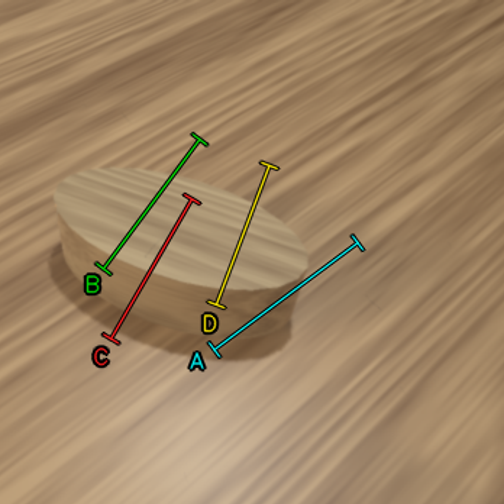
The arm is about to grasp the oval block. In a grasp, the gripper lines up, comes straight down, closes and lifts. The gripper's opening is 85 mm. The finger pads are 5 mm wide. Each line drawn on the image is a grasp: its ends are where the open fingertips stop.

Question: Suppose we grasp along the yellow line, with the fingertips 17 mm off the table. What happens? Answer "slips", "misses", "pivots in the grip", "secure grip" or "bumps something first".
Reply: bumps something first
